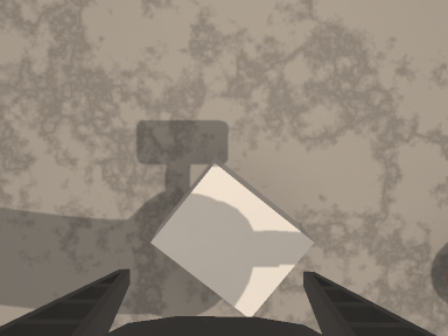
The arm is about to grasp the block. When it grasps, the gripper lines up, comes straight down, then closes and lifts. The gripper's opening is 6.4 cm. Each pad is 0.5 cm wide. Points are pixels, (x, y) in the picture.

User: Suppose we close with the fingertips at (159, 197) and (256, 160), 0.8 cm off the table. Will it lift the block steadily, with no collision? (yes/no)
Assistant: no
